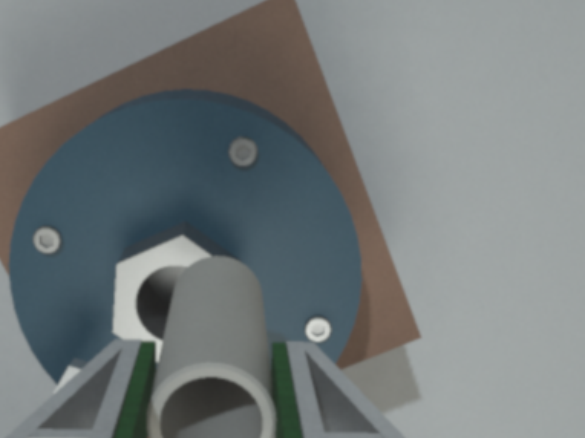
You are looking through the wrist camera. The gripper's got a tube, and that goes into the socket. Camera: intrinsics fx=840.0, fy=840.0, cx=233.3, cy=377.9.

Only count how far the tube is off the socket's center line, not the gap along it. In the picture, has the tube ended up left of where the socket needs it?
No
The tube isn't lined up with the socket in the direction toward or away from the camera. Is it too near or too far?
Too near
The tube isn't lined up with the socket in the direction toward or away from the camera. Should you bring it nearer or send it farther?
Farther
